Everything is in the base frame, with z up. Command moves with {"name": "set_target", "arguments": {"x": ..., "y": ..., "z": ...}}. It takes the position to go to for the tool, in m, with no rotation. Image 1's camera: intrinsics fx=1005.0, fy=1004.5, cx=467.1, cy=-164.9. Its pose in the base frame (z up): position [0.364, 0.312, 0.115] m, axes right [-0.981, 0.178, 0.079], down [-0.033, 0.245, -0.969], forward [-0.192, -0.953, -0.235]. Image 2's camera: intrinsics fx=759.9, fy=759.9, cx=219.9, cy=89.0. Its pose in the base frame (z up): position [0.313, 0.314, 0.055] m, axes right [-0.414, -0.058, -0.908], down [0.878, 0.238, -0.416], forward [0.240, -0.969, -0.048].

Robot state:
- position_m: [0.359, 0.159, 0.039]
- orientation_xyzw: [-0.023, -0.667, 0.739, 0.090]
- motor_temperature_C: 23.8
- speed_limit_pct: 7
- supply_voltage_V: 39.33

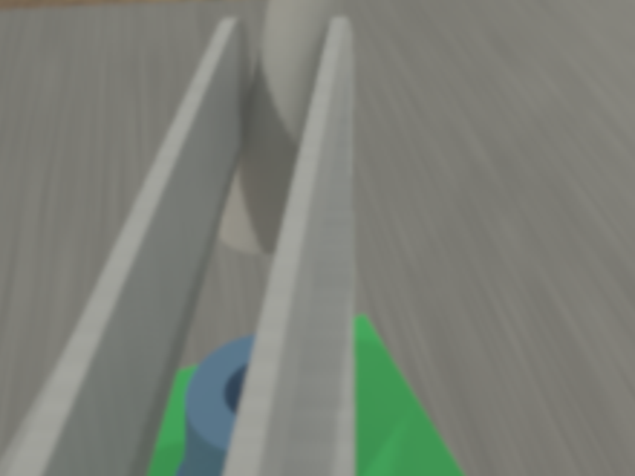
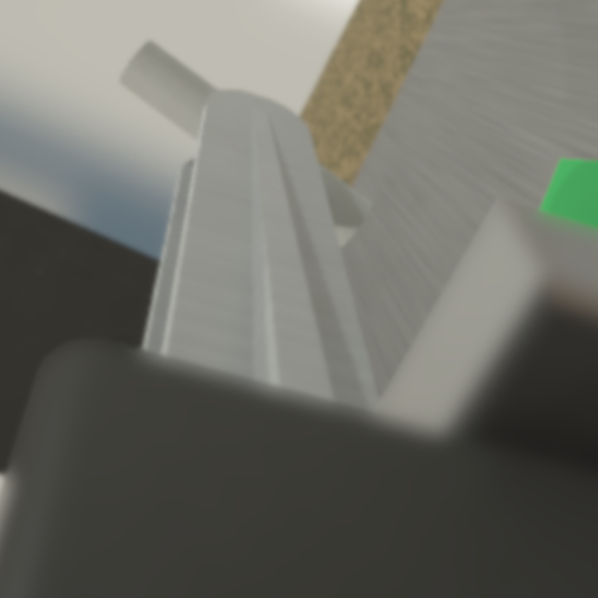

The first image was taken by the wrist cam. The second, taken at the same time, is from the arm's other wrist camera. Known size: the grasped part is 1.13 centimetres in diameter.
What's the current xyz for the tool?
[0.359, 0.159, 0.039]

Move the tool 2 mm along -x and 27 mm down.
{"name": "set_target", "arguments": {"x": 0.357, "y": 0.159, "z": 0.012}}

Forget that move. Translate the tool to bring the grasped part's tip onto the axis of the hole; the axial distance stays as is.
{"name": "set_target", "arguments": {"x": 0.356, "y": 0.158, "z": 0.039}}
